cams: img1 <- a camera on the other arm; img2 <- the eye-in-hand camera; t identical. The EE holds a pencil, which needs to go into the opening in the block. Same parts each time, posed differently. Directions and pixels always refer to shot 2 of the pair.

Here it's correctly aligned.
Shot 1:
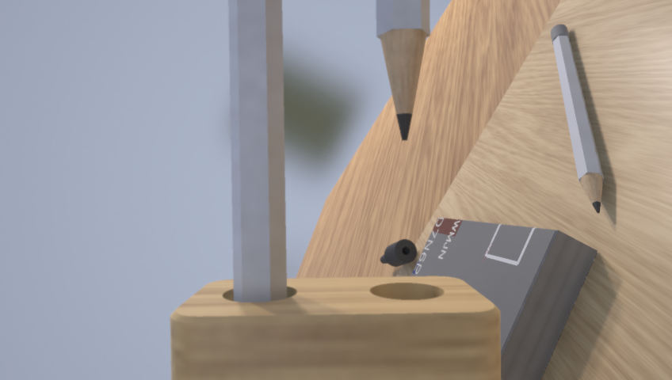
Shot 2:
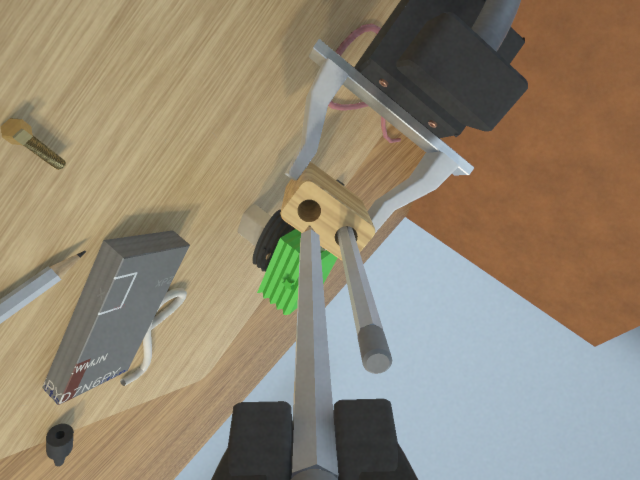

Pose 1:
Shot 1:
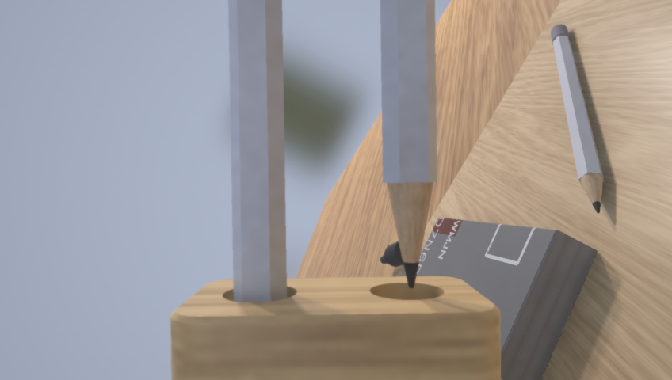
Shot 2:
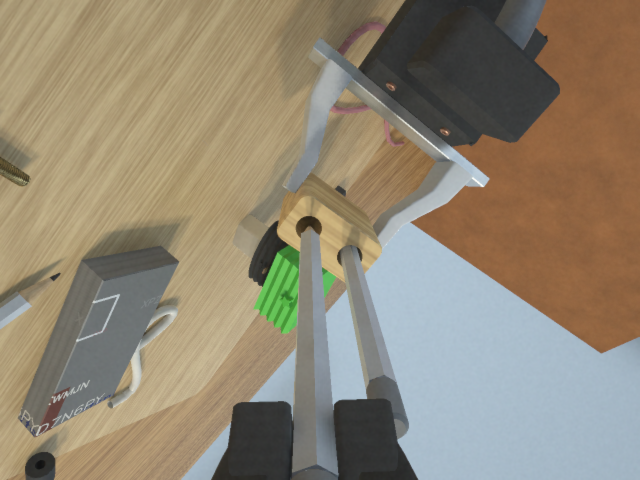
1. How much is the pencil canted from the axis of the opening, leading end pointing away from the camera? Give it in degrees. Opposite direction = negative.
0
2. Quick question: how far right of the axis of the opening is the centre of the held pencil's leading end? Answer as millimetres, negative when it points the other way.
0.3
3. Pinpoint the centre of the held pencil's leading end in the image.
x=309, y=226
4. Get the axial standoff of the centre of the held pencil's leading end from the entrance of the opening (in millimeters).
0.8 mm

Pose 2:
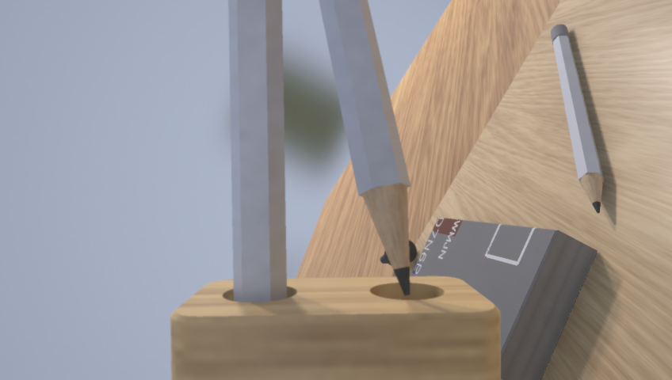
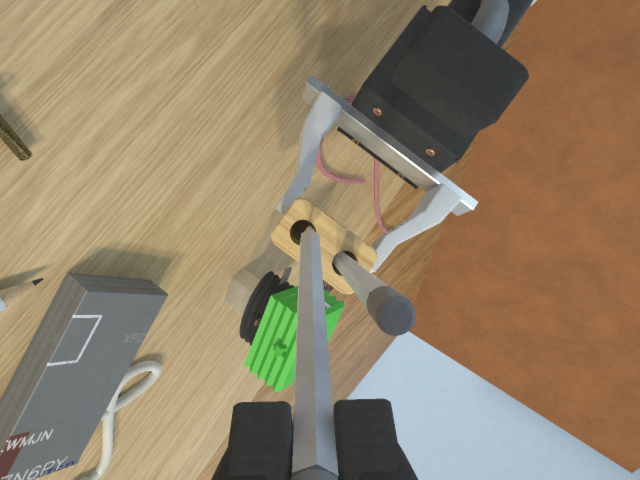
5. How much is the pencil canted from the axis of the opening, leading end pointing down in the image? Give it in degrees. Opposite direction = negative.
-17
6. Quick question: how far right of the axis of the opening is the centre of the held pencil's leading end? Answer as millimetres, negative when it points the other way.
2.9
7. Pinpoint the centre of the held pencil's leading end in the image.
x=309, y=226
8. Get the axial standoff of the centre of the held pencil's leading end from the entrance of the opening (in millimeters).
0.3 mm

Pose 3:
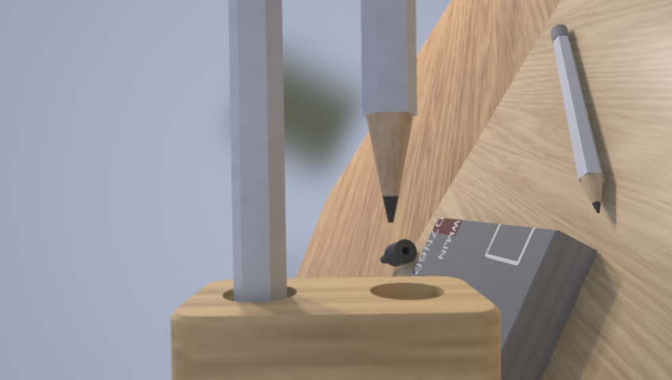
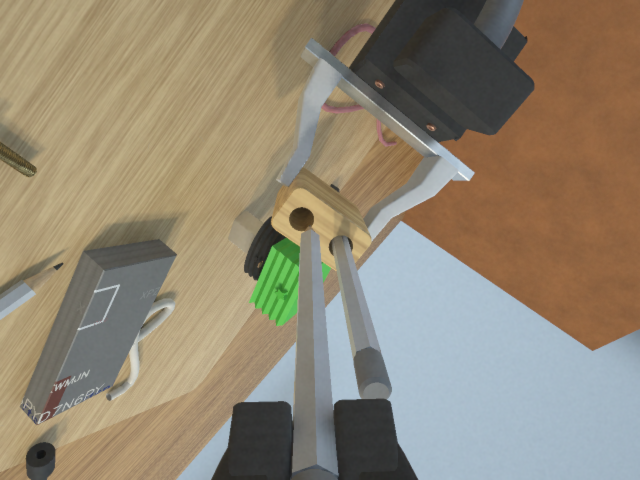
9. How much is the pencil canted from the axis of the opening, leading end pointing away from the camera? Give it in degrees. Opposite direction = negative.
0
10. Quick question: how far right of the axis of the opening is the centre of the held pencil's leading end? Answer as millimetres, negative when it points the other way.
3.6
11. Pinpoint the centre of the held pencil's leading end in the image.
x=309, y=226
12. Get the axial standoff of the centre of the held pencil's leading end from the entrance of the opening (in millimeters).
11.3 mm

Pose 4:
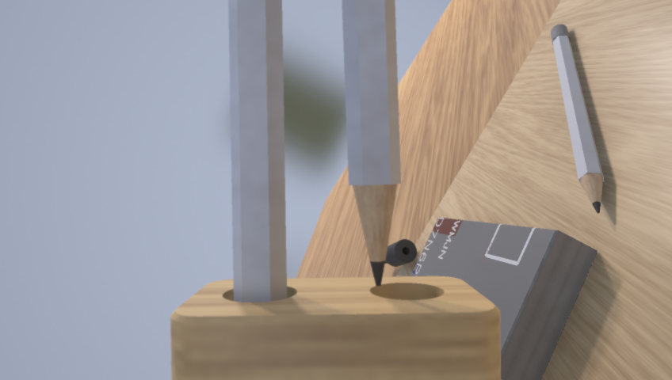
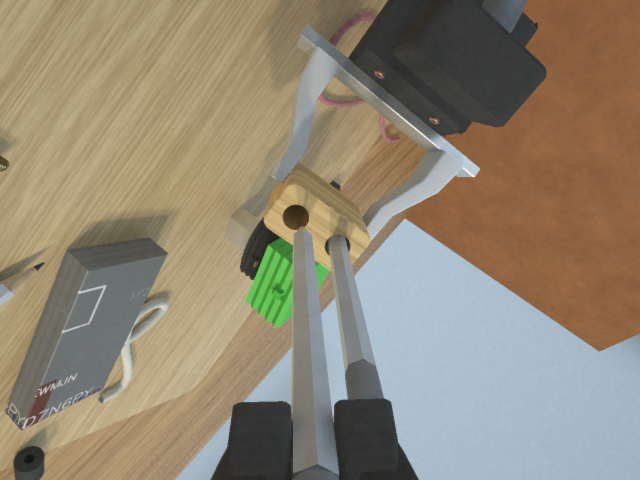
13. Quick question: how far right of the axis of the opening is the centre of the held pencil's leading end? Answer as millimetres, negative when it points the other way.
2.8
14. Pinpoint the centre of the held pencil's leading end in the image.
x=301, y=226
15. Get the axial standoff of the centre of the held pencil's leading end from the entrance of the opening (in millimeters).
0.6 mm
